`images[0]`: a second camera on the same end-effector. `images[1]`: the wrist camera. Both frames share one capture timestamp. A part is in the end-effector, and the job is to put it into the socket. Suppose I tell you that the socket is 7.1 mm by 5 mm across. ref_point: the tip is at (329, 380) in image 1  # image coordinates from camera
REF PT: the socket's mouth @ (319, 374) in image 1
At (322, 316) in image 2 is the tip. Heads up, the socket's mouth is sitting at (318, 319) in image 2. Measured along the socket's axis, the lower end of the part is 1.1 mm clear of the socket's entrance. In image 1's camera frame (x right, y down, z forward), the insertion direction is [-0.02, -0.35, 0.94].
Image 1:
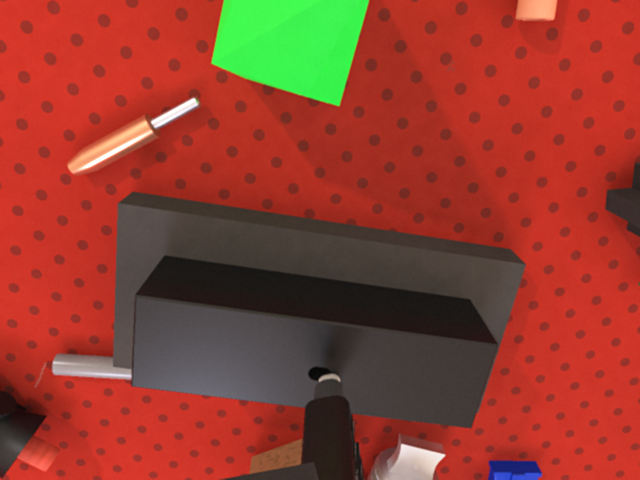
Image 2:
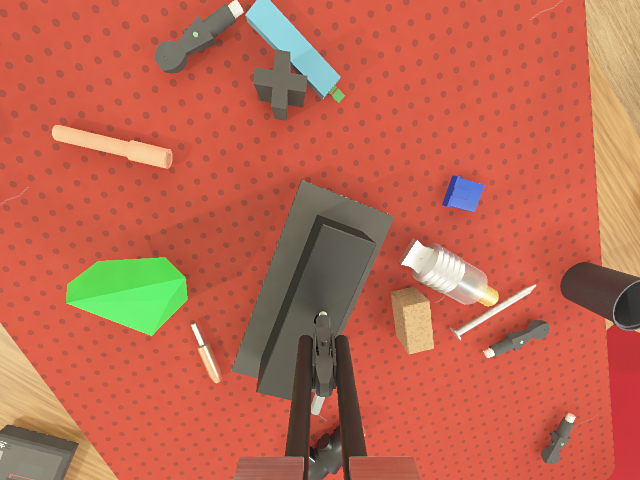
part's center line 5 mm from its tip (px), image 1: (329, 389)
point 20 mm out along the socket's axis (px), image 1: (320, 416)
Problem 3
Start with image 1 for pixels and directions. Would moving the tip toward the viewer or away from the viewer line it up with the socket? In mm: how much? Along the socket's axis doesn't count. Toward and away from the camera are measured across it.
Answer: toward, 1.7 mm
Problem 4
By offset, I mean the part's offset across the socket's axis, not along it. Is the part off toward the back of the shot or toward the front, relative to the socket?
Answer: Toward the back
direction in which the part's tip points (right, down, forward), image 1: [0.00, -0.25, 0.97]
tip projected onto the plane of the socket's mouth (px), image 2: (322, 315)
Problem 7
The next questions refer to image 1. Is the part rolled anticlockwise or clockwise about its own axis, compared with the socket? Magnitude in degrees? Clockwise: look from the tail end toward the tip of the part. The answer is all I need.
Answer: anticlockwise, 21°
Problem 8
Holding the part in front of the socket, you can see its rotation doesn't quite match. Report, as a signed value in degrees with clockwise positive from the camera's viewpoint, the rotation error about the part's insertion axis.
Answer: -21 degrees
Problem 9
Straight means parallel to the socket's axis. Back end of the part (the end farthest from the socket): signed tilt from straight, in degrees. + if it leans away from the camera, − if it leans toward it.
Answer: -6°
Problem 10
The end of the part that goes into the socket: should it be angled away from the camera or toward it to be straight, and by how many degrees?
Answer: Toward the camera, 6°
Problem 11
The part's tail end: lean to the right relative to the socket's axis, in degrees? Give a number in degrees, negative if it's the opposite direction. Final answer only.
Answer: -1
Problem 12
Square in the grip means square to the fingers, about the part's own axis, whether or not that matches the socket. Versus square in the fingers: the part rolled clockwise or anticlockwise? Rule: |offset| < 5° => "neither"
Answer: neither
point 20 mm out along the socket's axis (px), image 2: (322, 340)
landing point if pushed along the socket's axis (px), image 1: (329, 378)
